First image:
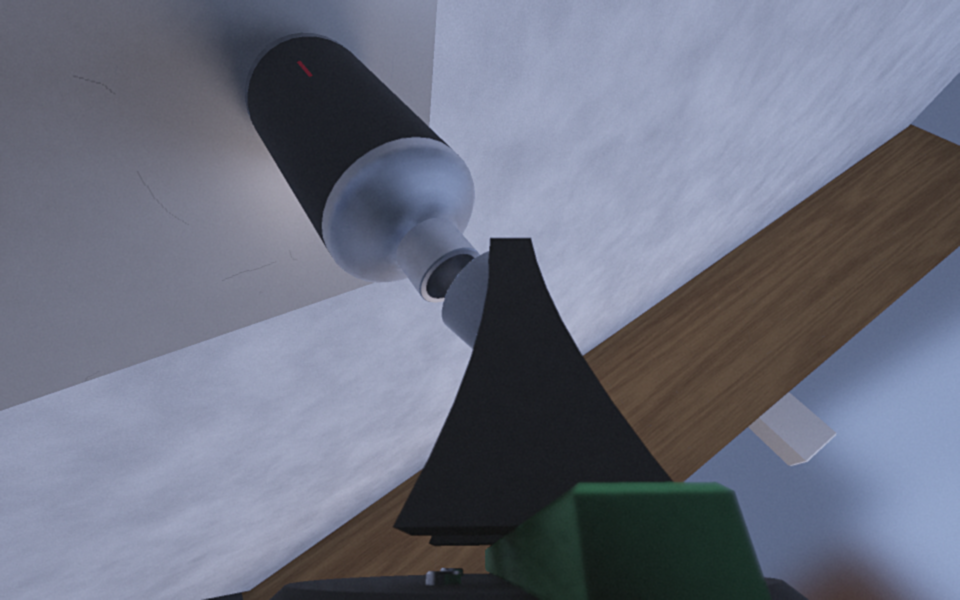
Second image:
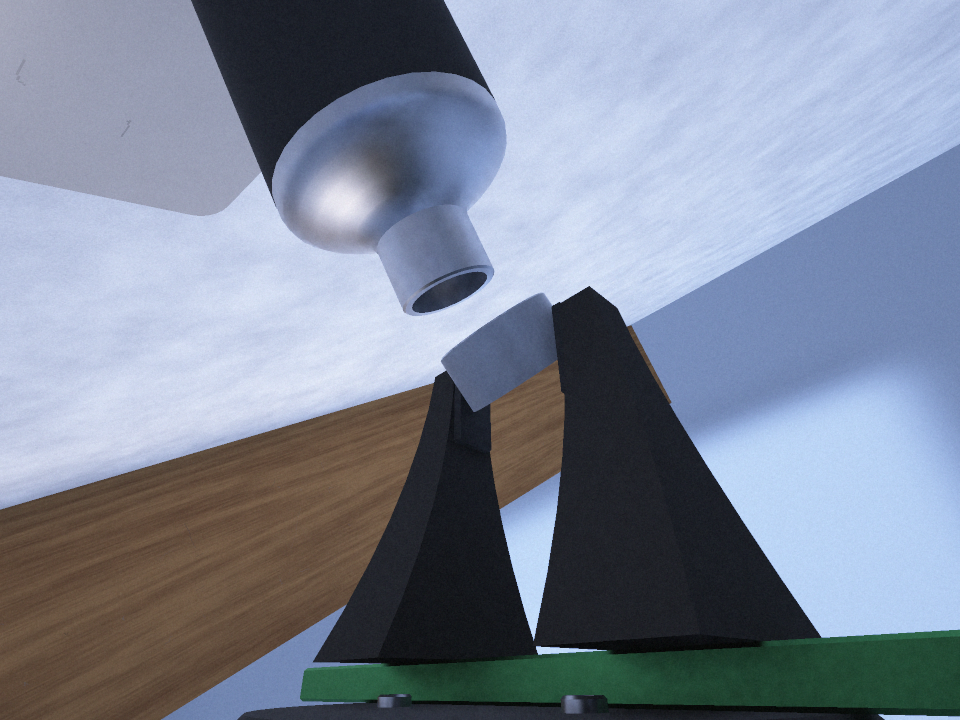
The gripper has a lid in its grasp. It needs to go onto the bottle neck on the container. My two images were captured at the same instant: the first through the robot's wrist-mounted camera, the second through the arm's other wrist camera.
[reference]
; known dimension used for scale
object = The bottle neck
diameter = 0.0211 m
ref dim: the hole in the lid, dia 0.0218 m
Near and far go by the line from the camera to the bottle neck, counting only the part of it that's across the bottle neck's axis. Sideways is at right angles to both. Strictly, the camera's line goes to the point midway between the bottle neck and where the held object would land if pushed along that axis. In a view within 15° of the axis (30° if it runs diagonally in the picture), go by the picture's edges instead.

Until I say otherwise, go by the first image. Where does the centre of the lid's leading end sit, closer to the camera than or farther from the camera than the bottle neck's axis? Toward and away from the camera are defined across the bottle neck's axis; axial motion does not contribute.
closer
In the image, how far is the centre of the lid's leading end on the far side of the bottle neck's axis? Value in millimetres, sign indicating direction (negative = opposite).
-4.2
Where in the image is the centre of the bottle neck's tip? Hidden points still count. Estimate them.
x=451, y=277
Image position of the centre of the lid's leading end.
x=476, y=289
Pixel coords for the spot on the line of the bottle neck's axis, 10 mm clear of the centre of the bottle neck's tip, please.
x=470, y=300
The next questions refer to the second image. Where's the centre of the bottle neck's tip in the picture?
x=450, y=293
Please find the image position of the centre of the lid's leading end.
x=491, y=327
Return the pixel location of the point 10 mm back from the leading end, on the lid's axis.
x=518, y=367
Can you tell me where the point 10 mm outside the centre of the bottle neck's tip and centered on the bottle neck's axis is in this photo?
x=469, y=335
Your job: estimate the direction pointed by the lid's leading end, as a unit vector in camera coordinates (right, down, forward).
[-0.55, -0.83, 0.04]
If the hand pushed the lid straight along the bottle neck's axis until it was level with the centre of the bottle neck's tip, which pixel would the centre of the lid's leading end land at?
x=469, y=280
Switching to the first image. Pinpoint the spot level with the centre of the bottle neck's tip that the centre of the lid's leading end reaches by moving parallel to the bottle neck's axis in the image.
x=454, y=264
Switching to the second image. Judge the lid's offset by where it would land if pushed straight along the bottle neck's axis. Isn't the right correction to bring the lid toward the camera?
No
